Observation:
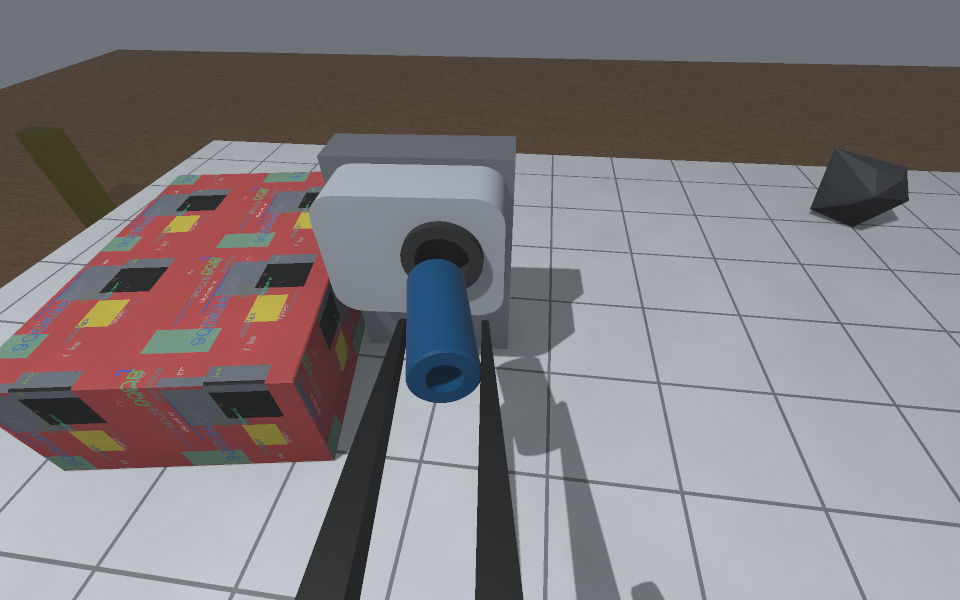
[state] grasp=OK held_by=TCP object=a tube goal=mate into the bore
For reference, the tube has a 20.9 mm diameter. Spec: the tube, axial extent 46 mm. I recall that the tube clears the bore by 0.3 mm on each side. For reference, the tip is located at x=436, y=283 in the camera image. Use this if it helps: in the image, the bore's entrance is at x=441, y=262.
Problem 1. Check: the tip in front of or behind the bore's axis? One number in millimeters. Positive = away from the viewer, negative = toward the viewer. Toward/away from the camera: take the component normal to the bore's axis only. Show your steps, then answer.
Tip at x=436, y=283, bore at x=441, y=262
Gap along the axis ≈ 13.9 mm
Pushed straight in, it lands at x=441, y=260
Its miss has a component of 1.8 px toward the viewer
Scale that way ≈ 2.03 px/mm
Offset = 1.8 / 2.03 = 0.9 mm
Answer: -0.9

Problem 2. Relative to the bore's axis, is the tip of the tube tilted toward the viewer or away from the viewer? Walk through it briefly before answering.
If it were straight, the tube would be seen about 42° from end-on
It's seen about 34° from end-on
Its rear end leans 42 - 34 = 8° toward the viewer, so its tip points away from the viewer
Answer: away

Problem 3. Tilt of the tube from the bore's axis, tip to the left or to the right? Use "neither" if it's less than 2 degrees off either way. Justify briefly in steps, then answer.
Tip at x=436, y=283
30 mm back along its center line: x=440, y=339
If it were straight, that would be at x=421, y=347
The difference has a component of 16.8 px to the right
At about 3.29 px/mm, that's 16.8 / 3.29 = 5.1 mm
Its rear end leans asin(5.1 / 30) = 10° that way, so its tip points to the left
Answer: left

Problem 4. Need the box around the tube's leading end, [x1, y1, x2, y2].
[406, 258, 464, 307]

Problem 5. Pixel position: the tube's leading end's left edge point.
x=406, y=280

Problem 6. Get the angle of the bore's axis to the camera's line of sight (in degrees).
39

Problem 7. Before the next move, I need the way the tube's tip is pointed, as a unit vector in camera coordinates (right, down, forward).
[-0.14, -0.59, 0.80]

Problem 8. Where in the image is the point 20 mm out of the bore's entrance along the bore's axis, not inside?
x=433, y=297

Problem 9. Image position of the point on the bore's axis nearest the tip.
x=436, y=285
